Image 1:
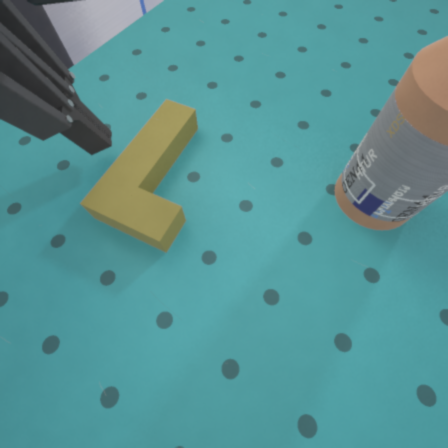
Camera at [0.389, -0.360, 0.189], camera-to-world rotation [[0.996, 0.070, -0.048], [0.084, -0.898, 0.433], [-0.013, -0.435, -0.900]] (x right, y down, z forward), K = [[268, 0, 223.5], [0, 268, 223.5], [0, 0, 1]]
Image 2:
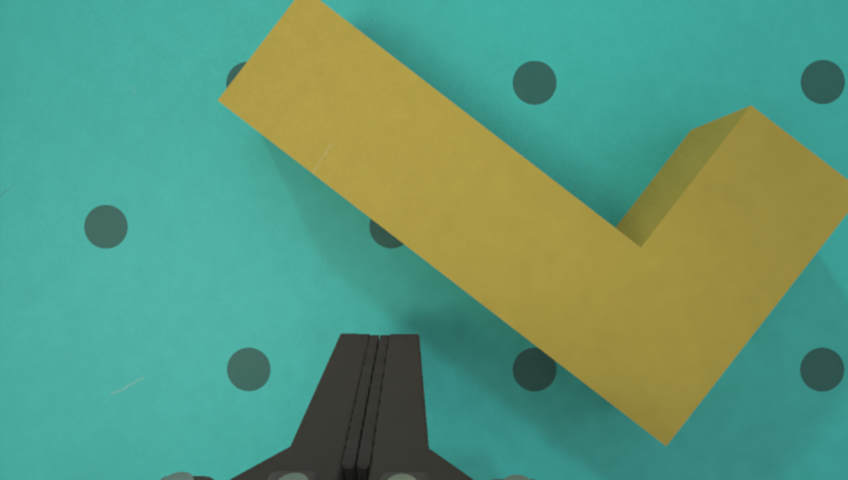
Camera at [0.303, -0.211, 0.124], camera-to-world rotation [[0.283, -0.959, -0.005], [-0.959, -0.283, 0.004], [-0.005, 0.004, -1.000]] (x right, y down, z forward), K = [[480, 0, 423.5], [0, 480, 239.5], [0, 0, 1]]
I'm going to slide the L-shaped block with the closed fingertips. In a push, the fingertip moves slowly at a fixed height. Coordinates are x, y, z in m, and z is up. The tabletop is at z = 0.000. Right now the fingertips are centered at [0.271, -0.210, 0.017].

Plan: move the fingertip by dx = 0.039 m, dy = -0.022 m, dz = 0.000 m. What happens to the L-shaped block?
It slides along with almost no turn.

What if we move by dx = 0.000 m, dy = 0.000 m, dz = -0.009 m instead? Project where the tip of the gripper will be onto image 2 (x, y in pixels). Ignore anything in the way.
[385, 364]

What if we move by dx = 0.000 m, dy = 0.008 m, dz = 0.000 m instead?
[345, 364]
